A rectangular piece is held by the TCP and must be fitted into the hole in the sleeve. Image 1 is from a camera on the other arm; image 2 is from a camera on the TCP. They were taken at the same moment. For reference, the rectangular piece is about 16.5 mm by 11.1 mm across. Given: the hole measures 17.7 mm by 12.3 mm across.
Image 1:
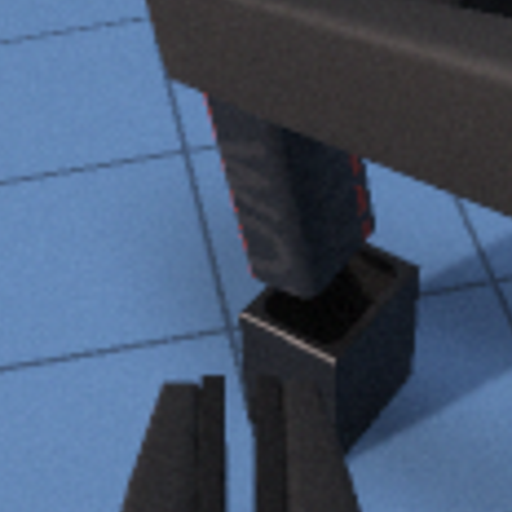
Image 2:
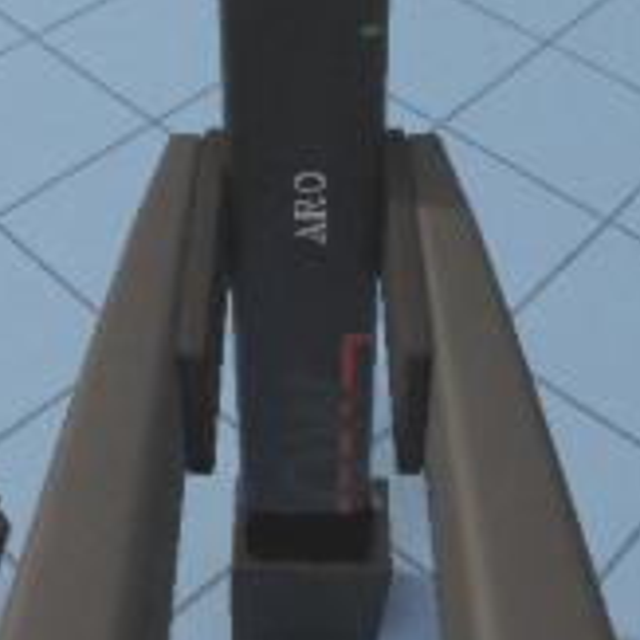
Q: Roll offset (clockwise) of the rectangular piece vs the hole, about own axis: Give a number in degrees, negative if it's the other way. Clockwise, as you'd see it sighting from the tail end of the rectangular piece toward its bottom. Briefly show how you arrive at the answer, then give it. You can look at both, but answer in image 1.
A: Across its bottom, its midline runs from (285, 242) to (344, 263)
Matched to the hole, that would run from (285, 242) to (344, 263)
So it's rolled about 0°
So: 0
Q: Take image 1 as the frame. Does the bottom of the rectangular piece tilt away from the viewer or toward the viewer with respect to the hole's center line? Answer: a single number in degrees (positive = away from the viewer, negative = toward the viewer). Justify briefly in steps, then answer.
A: Bottom at (314, 252)
20 mm back along its center line: (289, 135)
If it were straight, that would be at (313, 138)
The difference has a component of 4.7 px away from the viewer
At about 5.27 px/mm, that's 4.7 / 5.27 = 0.9 mm
Its tail end leans asin(0.9 / 20) = 3° that way, so its bottom points toward the viewer
So: -3
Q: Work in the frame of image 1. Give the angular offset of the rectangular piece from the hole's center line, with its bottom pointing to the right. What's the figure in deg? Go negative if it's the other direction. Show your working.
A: Bottom at (314, 252)
20 mm back along its center line: (289, 135)
If it were straight, that would be at (313, 138)
The difference has a component of 23.9 px to the left
At about 8.11 px/mm, that's 23.9 / 8.11 = 2.9 mm
Its tail end leans asin(2.9 / 20) = 8° that way, so its bottom points to the right
So: +8
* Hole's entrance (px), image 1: (331, 288)
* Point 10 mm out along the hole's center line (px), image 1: (331, 236)
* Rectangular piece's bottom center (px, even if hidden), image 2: (305, 483)
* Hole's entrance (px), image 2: (311, 522)
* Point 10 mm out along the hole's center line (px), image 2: (315, 483)
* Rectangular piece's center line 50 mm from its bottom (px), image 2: (304, 171)
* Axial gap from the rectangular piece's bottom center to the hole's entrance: 7.0 mm
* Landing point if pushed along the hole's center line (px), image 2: (302, 511)
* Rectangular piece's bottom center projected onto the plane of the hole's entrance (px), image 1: (315, 288)
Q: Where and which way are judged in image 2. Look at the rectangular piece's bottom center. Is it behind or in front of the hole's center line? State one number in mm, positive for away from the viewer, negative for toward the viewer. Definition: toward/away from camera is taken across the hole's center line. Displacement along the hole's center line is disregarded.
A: +1.8
